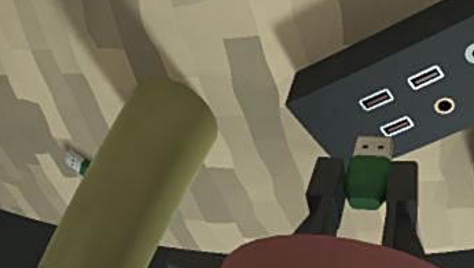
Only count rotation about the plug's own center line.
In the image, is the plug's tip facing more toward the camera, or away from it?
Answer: away
